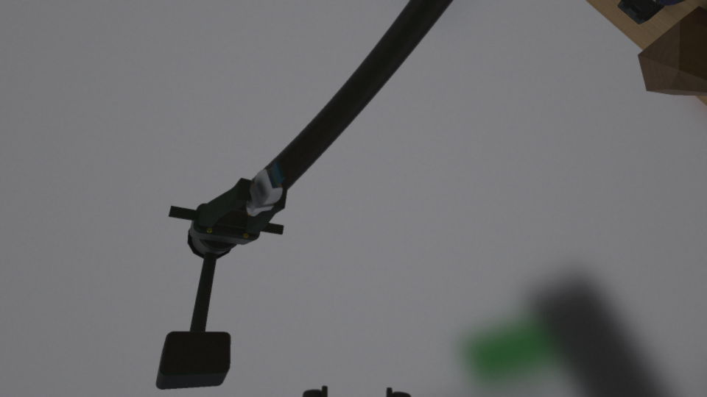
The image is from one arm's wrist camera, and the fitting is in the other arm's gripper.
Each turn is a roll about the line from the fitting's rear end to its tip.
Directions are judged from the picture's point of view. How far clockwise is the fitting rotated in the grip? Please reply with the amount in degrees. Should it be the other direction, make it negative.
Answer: -22
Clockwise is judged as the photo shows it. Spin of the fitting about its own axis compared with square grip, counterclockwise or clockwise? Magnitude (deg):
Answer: counterclockwise, 22°
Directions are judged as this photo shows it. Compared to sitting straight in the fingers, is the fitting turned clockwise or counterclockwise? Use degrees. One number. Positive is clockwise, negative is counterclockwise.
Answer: -22
